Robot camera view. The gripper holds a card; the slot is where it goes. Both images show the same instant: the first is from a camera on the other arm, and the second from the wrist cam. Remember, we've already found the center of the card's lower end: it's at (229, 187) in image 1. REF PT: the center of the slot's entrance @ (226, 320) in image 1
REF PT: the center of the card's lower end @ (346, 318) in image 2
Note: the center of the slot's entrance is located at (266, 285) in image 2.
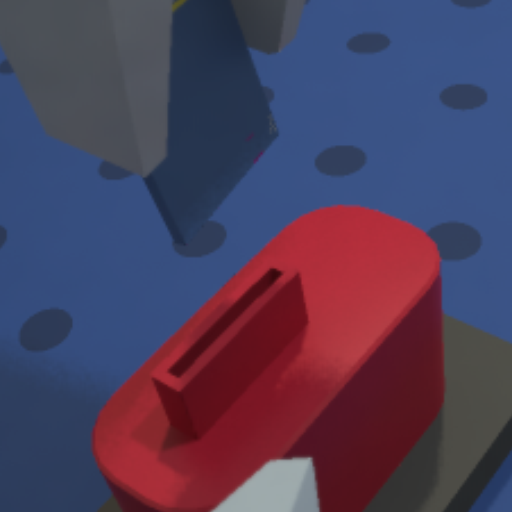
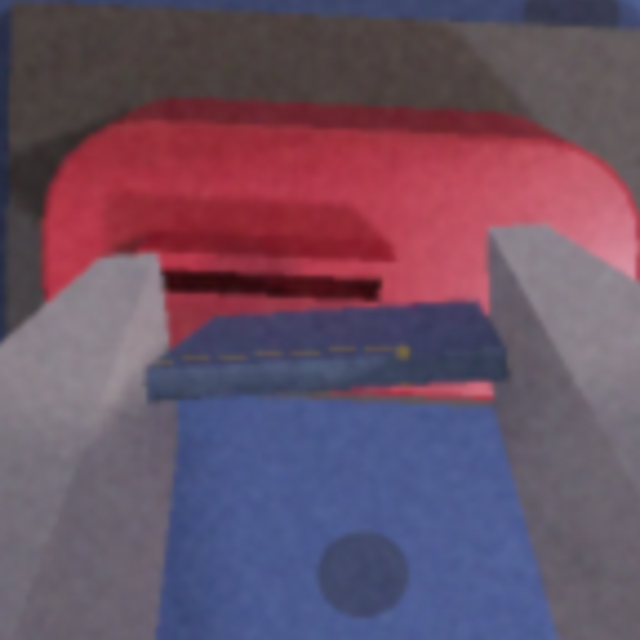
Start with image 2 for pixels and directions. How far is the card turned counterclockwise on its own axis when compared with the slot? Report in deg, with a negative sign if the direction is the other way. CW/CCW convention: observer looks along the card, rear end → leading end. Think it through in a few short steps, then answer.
Across its leading end, its midline runs from (216, 327) to (478, 310)
Matched to the slot, that would run from (216, 310) to (478, 327)
So it's rolled about 7° counterclockwise
Final answer: 7
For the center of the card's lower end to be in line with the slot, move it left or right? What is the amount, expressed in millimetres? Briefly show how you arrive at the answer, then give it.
Leading end at (346, 318), slot at (266, 285)
Gap along the axis ≈ 18.8 mm
Pushed straight in, it lands at (340, 274)
Its miss has a component of 74.4 px right
Scale that way ≈ 9.4 px/mm
Offset = 74.4 / 9.4 = 7.9 mm
Final answer: 7.9 mm left
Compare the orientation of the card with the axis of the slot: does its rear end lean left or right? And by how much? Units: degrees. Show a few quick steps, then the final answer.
Leading end at (346, 318)
30 mm back along its center line: (325, 371)
If it were straight, that would be at (360, 431)
The difference has a component of 35.3 px left
At about 14.89 px/mm, that's 35.3 / 14.89 = 2.4 mm
Its rear end leans asin(2.4 / 30) = 5° that way, so its leading end points right
Final answer: 5° left
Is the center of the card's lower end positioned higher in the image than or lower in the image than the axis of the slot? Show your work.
Leading end at (346, 318), slot at (266, 285)
Gap along the axis ≈ 18.8 mm
Pushed straight in, it lands at (340, 274)
Its miss has a component of 11.1 px up in the image
Scale that way ≈ 9.22 px/mm
Offset = 11.1 / 9.22 = 1.2 mm
Final answer: Higher
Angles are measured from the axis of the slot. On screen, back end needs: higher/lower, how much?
Lower, 8°
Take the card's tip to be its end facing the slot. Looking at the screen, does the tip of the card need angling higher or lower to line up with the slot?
Higher
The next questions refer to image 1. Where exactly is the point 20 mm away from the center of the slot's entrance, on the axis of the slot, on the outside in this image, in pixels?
(198, 216)
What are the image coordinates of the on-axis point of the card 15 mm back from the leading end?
(192, 99)
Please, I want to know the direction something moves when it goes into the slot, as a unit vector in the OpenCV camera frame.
[0.04, 0.63, 0.77]
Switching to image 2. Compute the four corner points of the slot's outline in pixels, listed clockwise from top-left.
(152, 268), (381, 278), (380, 301), (151, 291)
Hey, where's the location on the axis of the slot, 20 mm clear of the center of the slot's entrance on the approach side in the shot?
(259, 334)
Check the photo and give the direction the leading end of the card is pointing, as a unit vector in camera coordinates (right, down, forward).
[0.09, 0.01, 1.00]
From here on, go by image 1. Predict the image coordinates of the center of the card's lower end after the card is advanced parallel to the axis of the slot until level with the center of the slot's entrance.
(252, 283)
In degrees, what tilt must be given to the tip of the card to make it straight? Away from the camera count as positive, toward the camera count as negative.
+3°
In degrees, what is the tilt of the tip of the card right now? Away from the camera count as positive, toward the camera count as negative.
-3°
